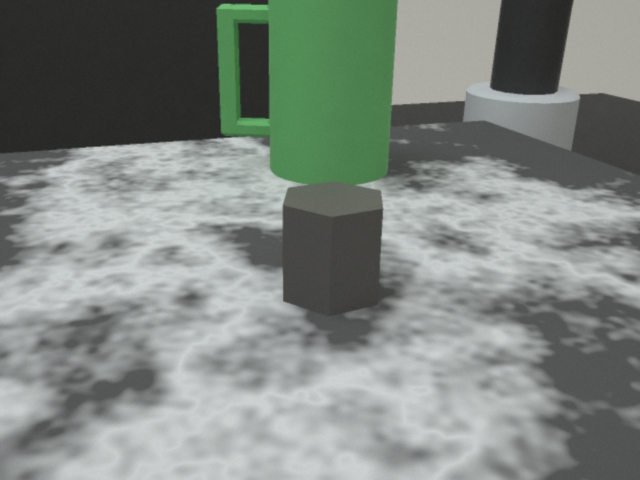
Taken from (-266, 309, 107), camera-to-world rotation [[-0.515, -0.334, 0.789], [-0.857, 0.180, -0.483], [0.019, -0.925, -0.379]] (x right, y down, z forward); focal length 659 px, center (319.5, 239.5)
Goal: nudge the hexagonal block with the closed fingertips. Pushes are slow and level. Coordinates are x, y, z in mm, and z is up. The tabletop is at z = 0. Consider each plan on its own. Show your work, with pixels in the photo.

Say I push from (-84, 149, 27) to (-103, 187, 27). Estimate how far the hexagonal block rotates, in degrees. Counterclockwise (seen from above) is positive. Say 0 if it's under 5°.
Center of mass: (332, 245)
Path: (430, 199) to (378, 232)
Looking along the push, its line passes 18 mm left of the center of mass.
Pushing on the left turns it clockwise.
Answer: -20

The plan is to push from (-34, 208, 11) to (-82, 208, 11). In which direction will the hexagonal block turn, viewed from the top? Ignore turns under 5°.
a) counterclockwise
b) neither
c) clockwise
Center of mass: (332, 245)
Path: (235, 223) to (292, 266)
Looking along the push, its line passes 14 mm right of the center of mass.
Pushing on the right turns it counterclockwise.
Answer: a

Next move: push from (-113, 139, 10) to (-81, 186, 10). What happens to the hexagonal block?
Center of mass: (332, 245)
Path: (498, 263) to (343, 258)
Looking along the push, its line passes 8 mm right of the center of mass.
Pushing on the right turns it counterclockwise.
Answer: It slides, and turns counterclockwise by about 35° (seen from above).

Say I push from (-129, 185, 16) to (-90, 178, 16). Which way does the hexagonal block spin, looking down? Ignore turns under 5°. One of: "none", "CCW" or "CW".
Center of mass: (332, 245)
Path: (431, 292) to (376, 244)
Looking along the push, its line passes 17 mm right of the center of mass.
Pushing on the right turns it counterclockwise.
Answer: CCW

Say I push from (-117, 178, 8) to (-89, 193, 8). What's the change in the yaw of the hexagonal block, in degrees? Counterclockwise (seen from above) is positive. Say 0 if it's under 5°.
Center of mass: (332, 245)
Path: (422, 296) to (339, 273)
The line of the push goes through the center of mass.
That leaves almost no lever to turn it.
Answer: 0
